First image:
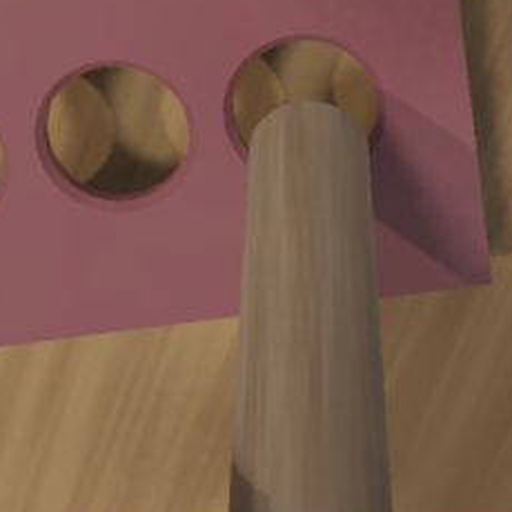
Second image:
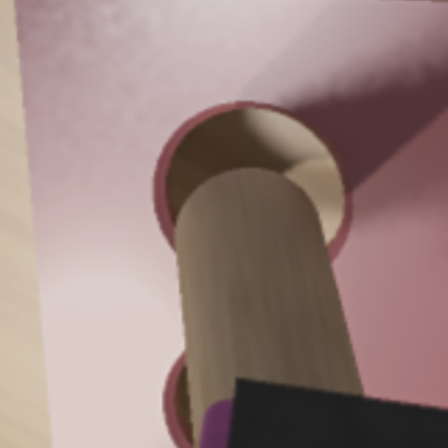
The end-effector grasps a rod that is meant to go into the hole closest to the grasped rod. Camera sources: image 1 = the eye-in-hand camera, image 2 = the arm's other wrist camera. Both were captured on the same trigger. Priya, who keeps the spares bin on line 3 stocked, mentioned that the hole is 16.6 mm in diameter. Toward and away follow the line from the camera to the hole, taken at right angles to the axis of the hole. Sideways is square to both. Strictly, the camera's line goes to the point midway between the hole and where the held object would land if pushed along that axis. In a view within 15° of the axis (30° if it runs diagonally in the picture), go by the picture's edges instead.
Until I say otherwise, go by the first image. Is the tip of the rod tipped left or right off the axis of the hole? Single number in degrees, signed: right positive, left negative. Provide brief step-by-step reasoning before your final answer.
Tip at (308, 151)
30 mm back along its center line: (309, 342)
If it were straight, that would be at (308, 276)
The difference has a component of 2.3 px right
At about 11.21 px/mm, that's 2.3 / 11.21 = 0.2 mm
Its tail end leans asin(0.2 / 30) = 0° that way
Answer: 0
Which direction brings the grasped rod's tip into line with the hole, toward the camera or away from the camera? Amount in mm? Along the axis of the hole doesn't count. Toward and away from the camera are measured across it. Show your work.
The first image: tip at (308, 151), hole at (304, 112)
The second image: tip at (248, 238), hole at (252, 201)
Let g be the gap along the axis, d the offset away from the first image's camera, and s the offset to the right in the first image
s ≈ 0.5 mm
In the first image it looks 4.2 mm out along the axis: 0.34 g + 0.94 d = 4.2
In the second image it looks 3.0 mm out along the axis: 0.4 g - 0.21 d - 0.89 s = 3.0
Solving: g = 9.2 mm, d = 1.1 mm
Answer: 1.1 mm toward
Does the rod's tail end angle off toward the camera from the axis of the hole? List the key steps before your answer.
If it were straight, the rod would be seen about 22° from end-on
It's seen about 35° from end-on
Its tail end leans 35 - 22 = 13° away from the camera, so its tip points toward the camera
Answer: No
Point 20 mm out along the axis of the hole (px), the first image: (303, 180)
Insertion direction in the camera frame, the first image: [0.00, -0.28, 0.96]
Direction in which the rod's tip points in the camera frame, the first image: [0.00, -0.50, 0.87]
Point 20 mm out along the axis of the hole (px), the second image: (214, 292)
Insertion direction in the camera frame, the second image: [0.11, -0.56, 0.82]
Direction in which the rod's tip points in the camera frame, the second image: [-0.12, -0.59, 0.80]
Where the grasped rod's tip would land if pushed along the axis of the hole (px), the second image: (264, 198)
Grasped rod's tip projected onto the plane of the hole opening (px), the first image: (308, 121)
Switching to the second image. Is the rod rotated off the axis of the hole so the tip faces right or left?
Left
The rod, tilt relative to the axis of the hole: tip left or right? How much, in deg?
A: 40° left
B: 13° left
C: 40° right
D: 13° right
B
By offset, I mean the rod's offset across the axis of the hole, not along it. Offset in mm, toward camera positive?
0.7 mm
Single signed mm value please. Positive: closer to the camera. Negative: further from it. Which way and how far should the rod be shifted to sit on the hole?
-0.7
